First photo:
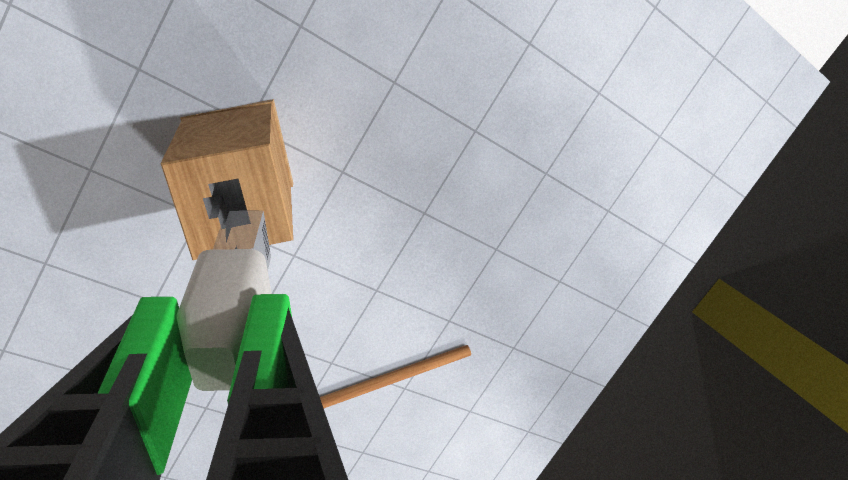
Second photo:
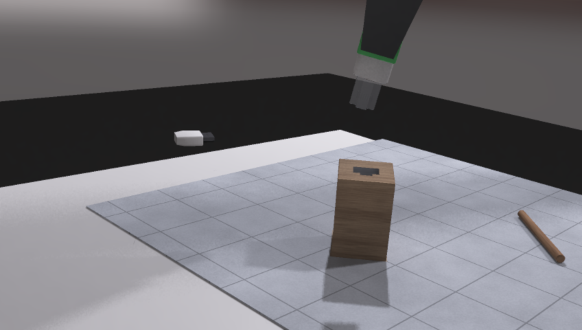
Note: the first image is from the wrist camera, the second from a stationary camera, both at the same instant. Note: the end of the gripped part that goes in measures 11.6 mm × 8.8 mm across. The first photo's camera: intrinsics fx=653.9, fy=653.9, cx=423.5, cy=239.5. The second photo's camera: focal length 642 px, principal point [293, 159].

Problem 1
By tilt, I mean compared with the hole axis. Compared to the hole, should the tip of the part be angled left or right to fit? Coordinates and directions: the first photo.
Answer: Left.

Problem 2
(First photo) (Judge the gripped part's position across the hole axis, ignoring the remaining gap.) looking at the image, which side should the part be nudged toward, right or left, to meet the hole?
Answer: left

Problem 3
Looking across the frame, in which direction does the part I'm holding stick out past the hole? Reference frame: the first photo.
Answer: To the right.

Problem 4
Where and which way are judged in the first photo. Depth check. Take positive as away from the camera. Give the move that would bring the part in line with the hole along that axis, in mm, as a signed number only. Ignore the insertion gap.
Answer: +7

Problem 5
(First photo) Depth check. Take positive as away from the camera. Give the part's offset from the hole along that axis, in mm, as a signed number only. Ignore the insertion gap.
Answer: -7

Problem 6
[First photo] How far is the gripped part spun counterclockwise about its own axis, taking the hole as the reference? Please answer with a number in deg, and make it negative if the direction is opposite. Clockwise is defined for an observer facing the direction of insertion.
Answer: -6

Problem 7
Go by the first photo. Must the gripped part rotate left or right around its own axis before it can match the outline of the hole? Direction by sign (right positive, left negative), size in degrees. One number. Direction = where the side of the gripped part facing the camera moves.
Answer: -6

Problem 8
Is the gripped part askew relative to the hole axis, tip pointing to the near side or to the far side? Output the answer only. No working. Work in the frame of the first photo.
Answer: near side

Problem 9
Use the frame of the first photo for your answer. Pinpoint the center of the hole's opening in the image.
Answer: [229, 204]

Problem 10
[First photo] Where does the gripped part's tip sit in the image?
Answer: [251, 233]

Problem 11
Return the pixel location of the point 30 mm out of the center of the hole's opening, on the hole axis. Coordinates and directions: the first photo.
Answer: [220, 259]

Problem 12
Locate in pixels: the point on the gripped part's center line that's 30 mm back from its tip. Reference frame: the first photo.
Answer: [221, 341]

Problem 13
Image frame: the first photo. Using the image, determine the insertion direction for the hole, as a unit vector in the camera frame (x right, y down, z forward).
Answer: [-0.20, -0.43, 0.88]

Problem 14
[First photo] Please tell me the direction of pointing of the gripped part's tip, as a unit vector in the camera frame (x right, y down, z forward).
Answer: [-0.04, -0.60, 0.80]

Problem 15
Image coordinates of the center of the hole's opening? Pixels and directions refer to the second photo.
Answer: [366, 170]

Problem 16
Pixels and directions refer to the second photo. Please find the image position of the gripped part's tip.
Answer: [362, 103]

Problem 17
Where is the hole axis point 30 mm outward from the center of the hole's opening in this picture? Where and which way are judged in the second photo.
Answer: [372, 109]

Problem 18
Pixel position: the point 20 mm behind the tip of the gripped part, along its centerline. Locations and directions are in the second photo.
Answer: [374, 65]

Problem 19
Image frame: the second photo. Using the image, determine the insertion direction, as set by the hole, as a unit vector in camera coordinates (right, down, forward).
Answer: [-0.05, 0.92, 0.38]

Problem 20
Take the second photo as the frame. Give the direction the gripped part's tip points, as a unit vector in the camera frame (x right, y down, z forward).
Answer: [-0.20, 0.82, 0.54]

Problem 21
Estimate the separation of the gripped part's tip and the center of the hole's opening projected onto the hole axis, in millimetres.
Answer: 30 mm

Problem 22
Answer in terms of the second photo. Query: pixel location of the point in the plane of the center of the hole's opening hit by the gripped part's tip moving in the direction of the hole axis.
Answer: [356, 163]

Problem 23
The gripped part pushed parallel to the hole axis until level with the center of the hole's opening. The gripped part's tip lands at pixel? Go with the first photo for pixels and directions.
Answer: [255, 181]
